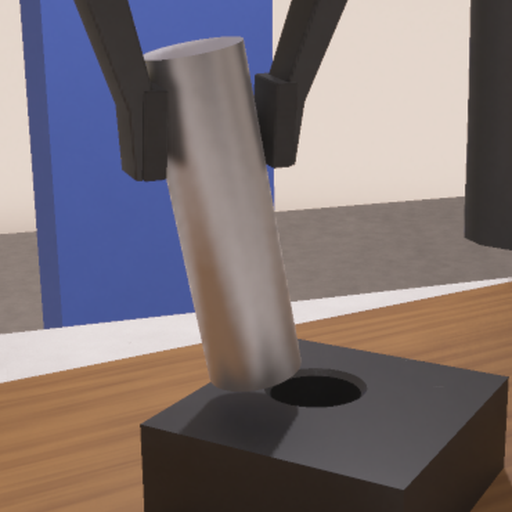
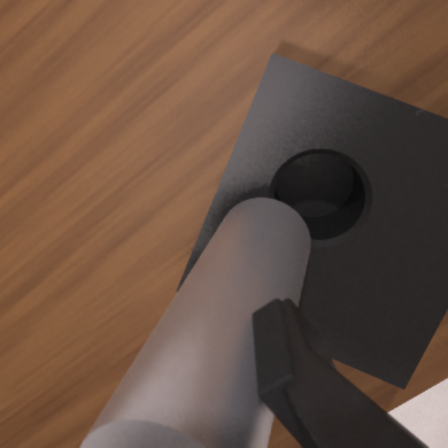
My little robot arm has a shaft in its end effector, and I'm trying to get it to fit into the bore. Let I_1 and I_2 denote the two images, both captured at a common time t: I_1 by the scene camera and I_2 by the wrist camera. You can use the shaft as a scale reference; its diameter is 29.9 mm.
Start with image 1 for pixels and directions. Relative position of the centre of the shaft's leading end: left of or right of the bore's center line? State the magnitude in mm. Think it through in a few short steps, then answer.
Leading end at (255, 368), bore at (315, 386)
Gap along the axis ≈ 10.3 mm
Pushed straight in, it lands at (255, 398)
Its miss has a component of 59.7 px left
Scale that way ≈ 3.05 px/mm
Offset = 59.7 / 3.05 = 19.6 mm
Final answer: 19.6 mm left

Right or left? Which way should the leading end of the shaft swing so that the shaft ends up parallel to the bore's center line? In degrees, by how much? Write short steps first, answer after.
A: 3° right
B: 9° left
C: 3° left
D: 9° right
Leading end at (255, 368)
50 mm back along its center line: (226, 222)
If it were straight, that would be at (252, 216)
The difference has a component of 25.8 px left
At about 3.27 px/mm, that's 25.8 / 3.27 = 7.9 mm
Its back end leans asin(7.9 / 50) = 9° that way, so its leading end points right
Final answer: B

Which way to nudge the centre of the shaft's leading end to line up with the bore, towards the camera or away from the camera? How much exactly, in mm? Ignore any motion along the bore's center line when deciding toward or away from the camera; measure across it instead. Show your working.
Image 1: leading end at (255, 368), bore at (315, 386)
Image 2: leading end at (264, 240), bore at (319, 198)
Let g be the gap along the axis, d the offset away from image 1's camera, and s the offset to the right in image 1
s ≈ -19.6 mm
In image 1 it looks 5.7 mm out along the axis: 0.93 g + 0.38 d + 0.01 s = 5.7
In image 2 it looks 8.0 mm out along the axis: 0.24 g - 0.95 d + 0.18 s = 8.0
Solving: g = 10.2 mm, d = -9.5 mm
Final answer: 9.5 mm away

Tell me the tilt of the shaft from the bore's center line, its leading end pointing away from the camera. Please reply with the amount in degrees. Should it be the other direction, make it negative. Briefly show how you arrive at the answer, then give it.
If it were straight, the shaft would be seen about 69° from end-on
It's seen about 64° from end-on
Its back end leans 69 - 64 = 5° towards the camera, so its leading end points away from the camera
Final answer: 5
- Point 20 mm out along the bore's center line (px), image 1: (315, 329)
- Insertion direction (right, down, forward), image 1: [0.01, 0.97, 0.26]
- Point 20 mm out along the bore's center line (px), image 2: (324, 213)
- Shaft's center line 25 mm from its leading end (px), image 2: (249, 275)
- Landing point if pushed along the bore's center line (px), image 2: (264, 231)
